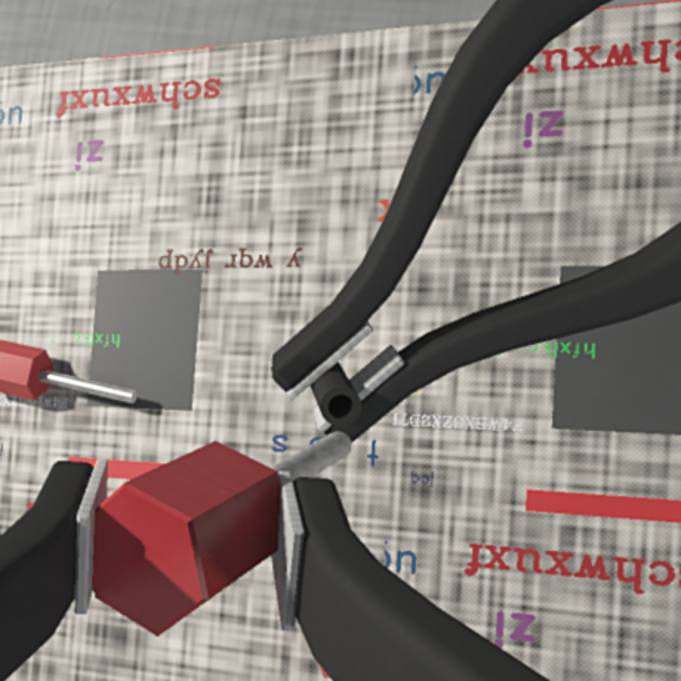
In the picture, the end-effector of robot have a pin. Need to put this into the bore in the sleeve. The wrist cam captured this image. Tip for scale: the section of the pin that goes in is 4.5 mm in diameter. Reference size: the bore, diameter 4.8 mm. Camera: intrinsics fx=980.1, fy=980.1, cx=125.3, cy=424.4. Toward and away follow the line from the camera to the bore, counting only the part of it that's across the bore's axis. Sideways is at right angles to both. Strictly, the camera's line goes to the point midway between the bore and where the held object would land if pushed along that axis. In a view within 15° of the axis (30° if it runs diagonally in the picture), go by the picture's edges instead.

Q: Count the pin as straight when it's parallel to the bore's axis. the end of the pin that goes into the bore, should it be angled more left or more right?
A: left
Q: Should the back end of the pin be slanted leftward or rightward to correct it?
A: It should be slanted rightward.
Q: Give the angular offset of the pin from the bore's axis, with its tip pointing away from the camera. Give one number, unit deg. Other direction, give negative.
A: 15
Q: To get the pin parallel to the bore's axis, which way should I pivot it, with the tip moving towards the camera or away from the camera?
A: towards
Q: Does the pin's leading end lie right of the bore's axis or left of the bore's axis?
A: left
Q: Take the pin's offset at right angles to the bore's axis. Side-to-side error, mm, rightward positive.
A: -3 mm
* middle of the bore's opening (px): [340, 406]
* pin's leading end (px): [339, 444]
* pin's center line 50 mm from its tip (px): [182, 536]
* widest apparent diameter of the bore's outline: 26 px
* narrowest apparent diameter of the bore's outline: 24 px
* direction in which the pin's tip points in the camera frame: [0.57, -0.21, 0.80]
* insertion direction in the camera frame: [0.08, -0.28, 0.96]
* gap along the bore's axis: 22 mm
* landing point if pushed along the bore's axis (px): [324, 409]
